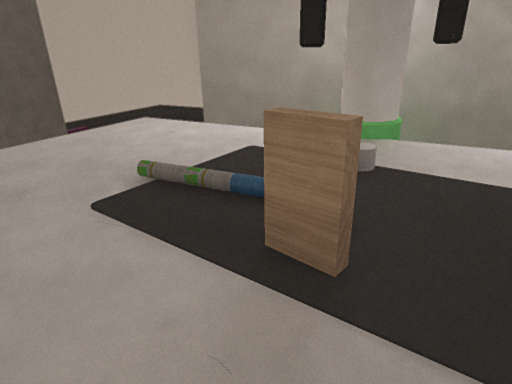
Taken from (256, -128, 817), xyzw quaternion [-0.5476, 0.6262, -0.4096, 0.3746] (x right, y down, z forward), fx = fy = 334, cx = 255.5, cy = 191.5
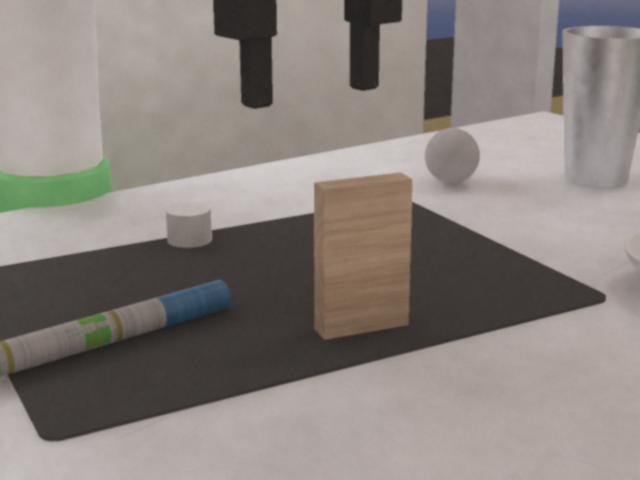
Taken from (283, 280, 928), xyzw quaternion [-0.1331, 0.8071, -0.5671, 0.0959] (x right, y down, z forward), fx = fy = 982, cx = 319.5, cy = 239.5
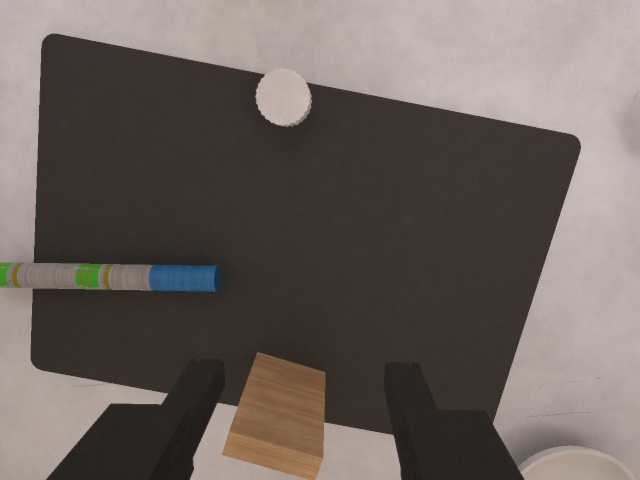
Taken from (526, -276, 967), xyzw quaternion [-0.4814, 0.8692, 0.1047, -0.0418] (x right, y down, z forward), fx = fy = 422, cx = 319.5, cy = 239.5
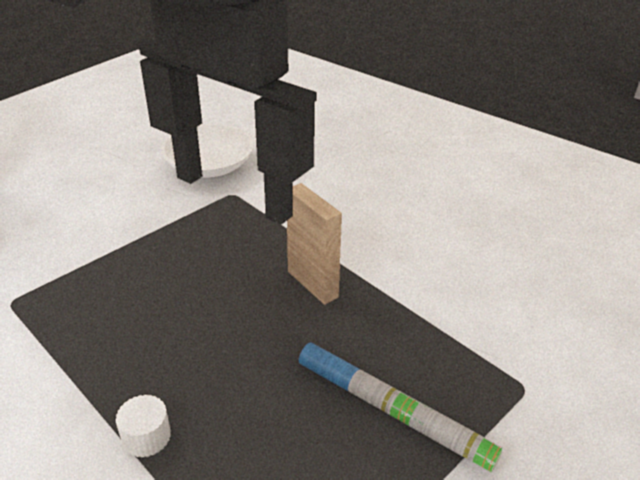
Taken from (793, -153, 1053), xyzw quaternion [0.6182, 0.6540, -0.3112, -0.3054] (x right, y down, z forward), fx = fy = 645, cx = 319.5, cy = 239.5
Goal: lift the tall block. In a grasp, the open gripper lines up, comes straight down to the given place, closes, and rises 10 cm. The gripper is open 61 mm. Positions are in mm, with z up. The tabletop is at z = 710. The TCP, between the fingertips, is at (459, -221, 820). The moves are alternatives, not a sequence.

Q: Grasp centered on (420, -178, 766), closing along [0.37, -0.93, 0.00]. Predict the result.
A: It's held firmly, and lifts cleanly.

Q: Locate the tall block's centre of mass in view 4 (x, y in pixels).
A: (313, 244)

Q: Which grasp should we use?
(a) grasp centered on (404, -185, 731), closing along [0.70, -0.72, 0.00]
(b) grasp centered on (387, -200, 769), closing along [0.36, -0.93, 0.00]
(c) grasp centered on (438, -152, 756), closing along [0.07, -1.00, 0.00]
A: (a)
